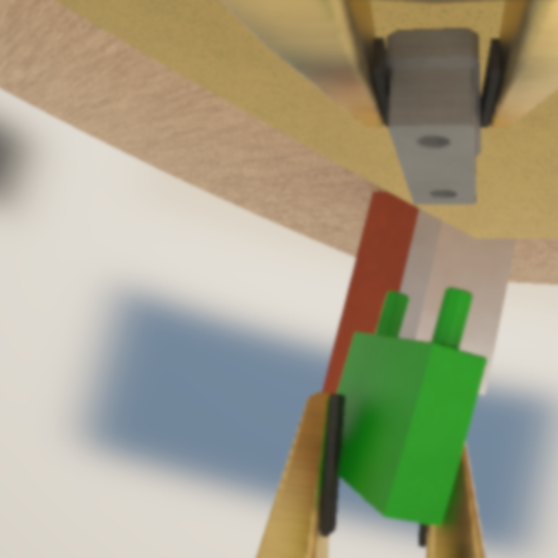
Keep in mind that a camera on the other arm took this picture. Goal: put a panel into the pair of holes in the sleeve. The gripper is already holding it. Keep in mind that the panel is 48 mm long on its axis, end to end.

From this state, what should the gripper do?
Swing the panel's tail end 14 degrees to the right, pivoting on its leading end. Turn it 30 degrees anticlockwise, as seen from its tail end. Move the panel 2.4 mm to the right and 3.8 mm nearer to the camera. Then guide it straight in.

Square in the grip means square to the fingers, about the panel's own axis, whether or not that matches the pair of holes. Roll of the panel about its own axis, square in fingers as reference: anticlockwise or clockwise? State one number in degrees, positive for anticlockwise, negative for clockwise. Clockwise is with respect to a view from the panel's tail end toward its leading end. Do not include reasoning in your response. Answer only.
-30
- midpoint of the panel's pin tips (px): (426, 292)
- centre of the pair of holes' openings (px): (438, 171)
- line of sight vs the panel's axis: 82 degrees
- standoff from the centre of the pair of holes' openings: 28.8 mm
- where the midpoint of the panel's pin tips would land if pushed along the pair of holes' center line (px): (428, 176)
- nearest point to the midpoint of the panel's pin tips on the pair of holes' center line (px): (436, 289)
